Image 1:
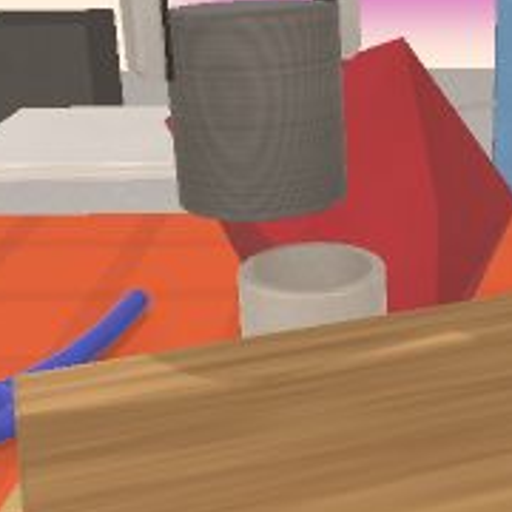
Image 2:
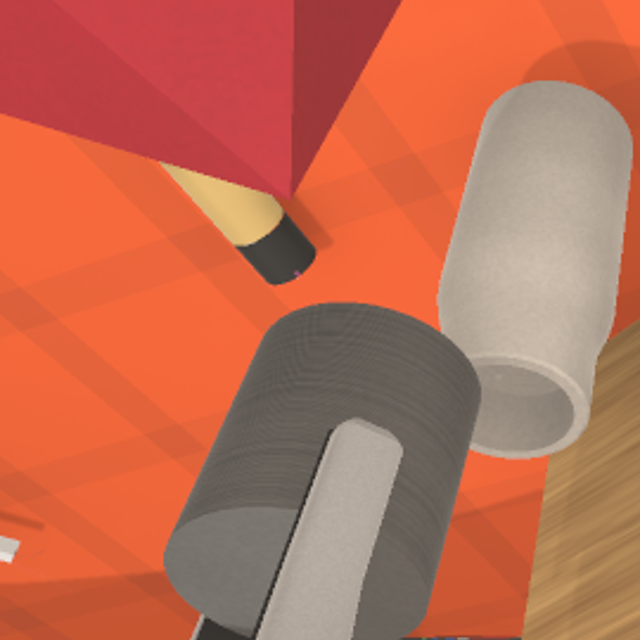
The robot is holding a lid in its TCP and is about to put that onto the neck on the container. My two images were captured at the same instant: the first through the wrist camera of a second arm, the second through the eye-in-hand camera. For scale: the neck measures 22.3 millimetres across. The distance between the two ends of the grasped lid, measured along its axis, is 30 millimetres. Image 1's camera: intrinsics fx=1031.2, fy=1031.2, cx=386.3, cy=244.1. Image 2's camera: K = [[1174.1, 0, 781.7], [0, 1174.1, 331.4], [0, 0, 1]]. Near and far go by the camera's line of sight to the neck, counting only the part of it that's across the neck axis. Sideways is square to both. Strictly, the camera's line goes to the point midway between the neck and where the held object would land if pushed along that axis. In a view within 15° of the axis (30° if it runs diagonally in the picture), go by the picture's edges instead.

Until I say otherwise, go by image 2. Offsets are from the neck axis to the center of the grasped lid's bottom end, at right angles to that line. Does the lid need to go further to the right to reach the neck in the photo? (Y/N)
Y

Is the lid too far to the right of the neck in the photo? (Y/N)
N

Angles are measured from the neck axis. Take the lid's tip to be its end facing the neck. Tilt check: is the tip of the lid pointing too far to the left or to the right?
right

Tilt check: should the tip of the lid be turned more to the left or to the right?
left

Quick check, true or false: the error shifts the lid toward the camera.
True
